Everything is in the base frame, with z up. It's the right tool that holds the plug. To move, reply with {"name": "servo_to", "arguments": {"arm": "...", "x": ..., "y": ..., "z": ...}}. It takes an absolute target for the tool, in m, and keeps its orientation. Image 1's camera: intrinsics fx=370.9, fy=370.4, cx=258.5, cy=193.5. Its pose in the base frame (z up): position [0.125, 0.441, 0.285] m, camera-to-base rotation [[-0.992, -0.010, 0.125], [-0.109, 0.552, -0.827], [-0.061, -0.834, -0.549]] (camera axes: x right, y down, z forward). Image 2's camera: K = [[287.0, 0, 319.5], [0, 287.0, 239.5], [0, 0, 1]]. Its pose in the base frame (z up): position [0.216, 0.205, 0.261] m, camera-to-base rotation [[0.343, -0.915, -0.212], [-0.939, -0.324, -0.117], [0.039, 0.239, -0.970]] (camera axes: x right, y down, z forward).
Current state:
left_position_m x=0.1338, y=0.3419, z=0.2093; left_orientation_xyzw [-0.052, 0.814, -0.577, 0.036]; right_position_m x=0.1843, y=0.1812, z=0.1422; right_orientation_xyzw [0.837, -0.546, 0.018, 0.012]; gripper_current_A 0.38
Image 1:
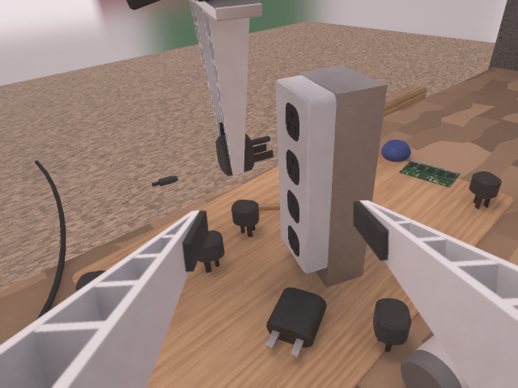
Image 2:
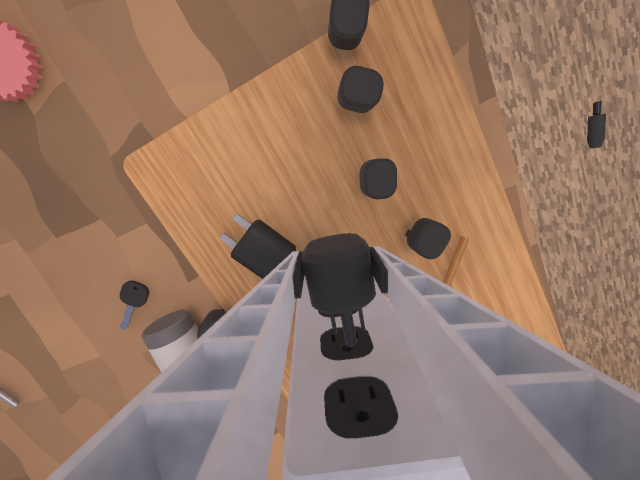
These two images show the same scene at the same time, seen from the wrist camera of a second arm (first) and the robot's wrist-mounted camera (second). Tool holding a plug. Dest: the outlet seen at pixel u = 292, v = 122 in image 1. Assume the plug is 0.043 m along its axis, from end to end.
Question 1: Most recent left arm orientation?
[-0.052, 0.814, -0.577, 0.036]
